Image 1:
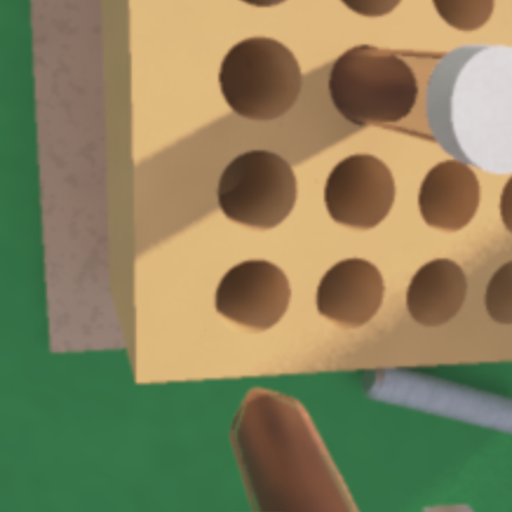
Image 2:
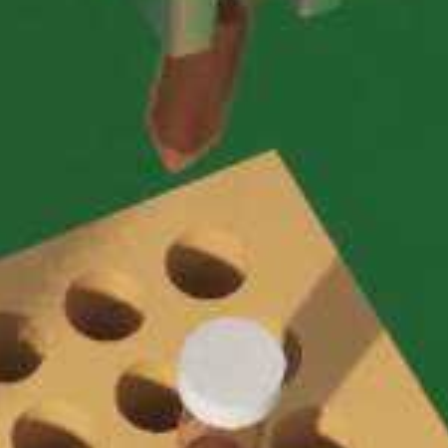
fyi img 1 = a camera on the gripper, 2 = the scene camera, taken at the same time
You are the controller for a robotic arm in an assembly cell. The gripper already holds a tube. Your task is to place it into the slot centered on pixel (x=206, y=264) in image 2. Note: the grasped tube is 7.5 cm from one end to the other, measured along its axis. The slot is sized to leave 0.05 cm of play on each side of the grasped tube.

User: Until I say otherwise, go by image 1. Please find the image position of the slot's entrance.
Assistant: (253, 297)
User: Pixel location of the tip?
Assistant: (255, 396)
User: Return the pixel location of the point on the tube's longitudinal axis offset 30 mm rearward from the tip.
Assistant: (294, 489)
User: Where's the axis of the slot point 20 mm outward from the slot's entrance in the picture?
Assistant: (287, 339)
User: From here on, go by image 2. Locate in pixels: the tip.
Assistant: (173, 163)
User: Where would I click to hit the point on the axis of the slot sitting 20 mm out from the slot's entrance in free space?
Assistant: (216, 200)
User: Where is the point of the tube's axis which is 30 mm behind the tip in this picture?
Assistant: (201, 58)
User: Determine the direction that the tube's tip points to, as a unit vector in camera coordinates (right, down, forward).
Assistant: [-0.09, 0.41, 0.91]
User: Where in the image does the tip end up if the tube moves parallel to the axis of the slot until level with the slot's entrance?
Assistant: (170, 192)
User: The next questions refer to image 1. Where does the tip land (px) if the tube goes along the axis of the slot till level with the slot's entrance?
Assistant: (243, 375)
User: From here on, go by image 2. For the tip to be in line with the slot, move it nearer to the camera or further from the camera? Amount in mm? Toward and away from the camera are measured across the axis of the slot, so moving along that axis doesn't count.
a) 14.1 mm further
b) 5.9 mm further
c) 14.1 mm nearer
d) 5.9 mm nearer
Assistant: c
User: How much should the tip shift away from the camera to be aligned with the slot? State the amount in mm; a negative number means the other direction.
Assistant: -14.1
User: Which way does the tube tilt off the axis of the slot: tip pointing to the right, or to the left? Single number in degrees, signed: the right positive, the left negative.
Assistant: -4
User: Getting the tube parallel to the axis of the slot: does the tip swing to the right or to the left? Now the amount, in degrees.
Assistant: right, 4°
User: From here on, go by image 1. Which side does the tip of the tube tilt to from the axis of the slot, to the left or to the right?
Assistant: right
